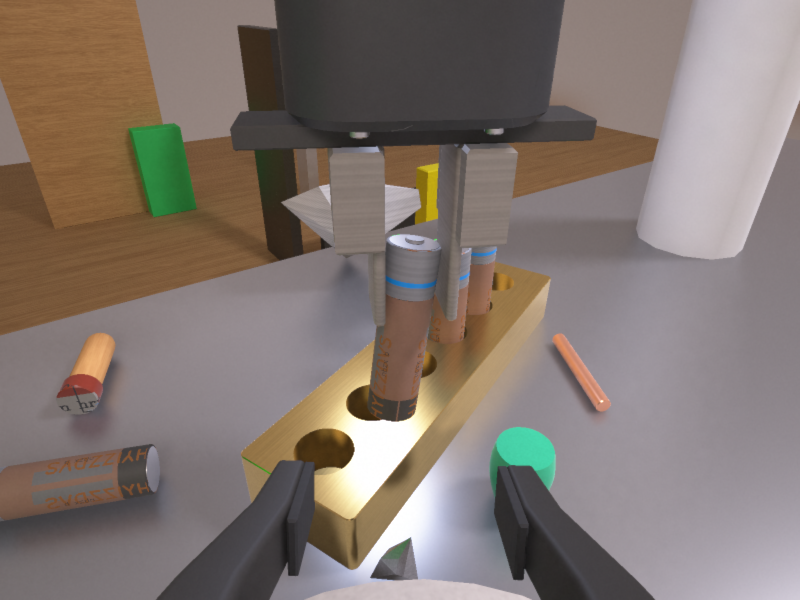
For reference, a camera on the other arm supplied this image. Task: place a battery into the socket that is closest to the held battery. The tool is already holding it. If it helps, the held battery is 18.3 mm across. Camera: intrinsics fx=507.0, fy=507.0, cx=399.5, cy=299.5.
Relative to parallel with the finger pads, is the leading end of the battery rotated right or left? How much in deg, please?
Left, 8°
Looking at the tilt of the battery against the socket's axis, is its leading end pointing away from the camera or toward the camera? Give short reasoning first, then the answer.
If it were straight, the battery would be seen about 47° from end-on
It's seen about 55° from end-on
Its rear end leans 55 - 47 = 8° away from the camera, so its leading end points toward the camera
So: Toward
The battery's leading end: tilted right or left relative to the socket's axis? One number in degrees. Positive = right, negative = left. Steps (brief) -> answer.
Leading end at [391, 407]
50 mm back along its center line: [408, 284]
If it were straight, that would be at [391, 292]
The difference has a component of 17.9 px right
At about 3.02 px/mm, that's 17.9 / 3.02 = 5.9 mm
Its rear end leans asin(5.9 / 50) = 7° that way, so its leading end points left
So: -7
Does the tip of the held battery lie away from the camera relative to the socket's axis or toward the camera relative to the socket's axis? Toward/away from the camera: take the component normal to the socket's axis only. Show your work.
Leading end at [391, 407], socket at [373, 402]
Gap along the axis ≈ 3.2 mm
Pushed straight in, it lands at [391, 413]
Its miss has a component of 12.3 px toward the camera
Scale that way ≈ 1.81 px/mm
Offset = 12.3 / 1.81 = 6.8 mm
So: Toward
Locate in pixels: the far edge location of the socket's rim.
[373, 384]
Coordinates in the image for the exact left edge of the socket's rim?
[345, 402]
